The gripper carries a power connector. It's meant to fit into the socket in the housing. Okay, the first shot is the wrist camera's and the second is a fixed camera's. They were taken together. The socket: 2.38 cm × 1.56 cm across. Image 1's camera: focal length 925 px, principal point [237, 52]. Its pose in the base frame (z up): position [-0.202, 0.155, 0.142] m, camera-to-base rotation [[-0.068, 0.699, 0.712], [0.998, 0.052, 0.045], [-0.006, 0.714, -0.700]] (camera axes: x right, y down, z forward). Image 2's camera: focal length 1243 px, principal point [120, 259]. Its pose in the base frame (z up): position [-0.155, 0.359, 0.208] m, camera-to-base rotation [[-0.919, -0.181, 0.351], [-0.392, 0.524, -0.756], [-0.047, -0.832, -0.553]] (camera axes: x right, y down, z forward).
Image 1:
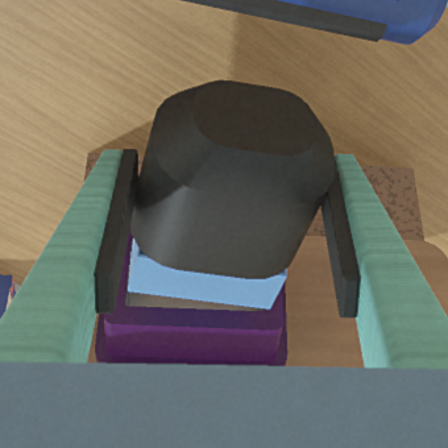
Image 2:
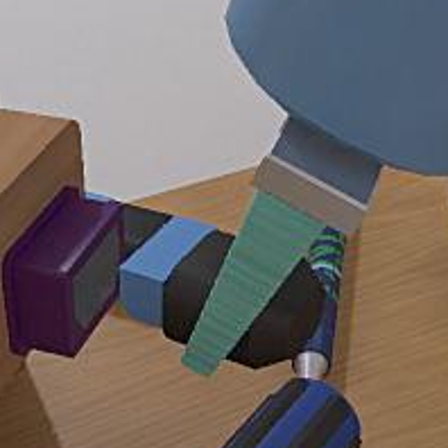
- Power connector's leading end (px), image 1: [200, 260]
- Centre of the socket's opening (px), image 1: [196, 269]
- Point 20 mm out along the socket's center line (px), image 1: [200, 204]
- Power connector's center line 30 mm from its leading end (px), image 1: [243, 147]
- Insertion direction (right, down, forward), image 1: [-0.07, 0.70, 0.71]
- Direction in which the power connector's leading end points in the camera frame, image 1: [-0.23, 0.69, 0.69]
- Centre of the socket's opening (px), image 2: [97, 280]
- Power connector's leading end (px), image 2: [148, 269]
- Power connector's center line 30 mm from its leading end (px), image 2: [275, 310]
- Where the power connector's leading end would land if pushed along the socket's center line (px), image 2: [95, 258]
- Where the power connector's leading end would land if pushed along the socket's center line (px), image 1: [197, 299]
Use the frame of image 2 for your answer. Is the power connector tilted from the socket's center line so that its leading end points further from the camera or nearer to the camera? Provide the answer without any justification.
Further
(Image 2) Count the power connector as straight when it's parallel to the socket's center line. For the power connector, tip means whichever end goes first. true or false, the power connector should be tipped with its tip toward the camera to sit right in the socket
true
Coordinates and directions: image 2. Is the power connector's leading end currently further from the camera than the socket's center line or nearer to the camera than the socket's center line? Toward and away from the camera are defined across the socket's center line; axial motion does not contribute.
Nearer
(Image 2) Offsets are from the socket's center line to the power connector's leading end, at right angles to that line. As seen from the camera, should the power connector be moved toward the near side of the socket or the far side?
far
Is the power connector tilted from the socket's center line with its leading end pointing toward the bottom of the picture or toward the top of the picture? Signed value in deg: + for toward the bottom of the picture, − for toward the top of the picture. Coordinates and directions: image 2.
-6
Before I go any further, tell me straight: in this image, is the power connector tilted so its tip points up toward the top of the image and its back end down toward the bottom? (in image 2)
Yes
